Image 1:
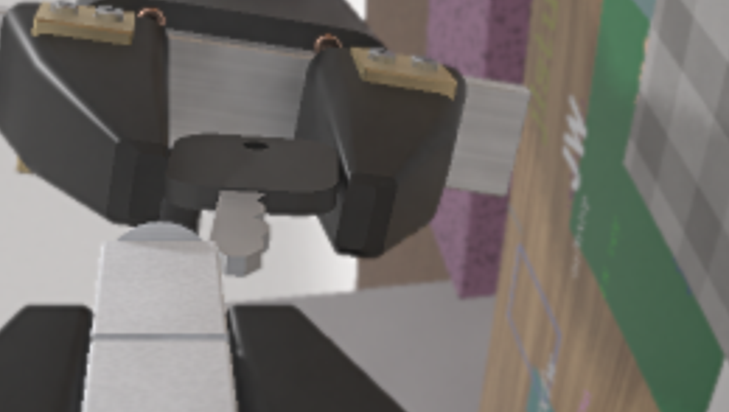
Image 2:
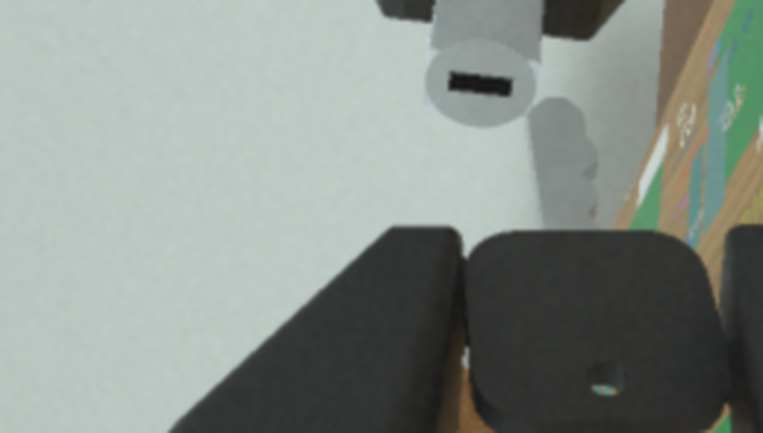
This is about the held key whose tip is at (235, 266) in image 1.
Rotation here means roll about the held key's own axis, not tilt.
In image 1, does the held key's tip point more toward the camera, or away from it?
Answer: toward

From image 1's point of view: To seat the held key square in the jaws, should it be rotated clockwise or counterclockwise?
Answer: clockwise

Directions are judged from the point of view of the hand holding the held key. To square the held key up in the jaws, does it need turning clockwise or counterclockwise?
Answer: counterclockwise

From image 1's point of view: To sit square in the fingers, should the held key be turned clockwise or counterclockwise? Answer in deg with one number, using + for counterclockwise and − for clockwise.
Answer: -7

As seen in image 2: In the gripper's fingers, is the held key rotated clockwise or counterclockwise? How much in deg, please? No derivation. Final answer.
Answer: clockwise, 7°
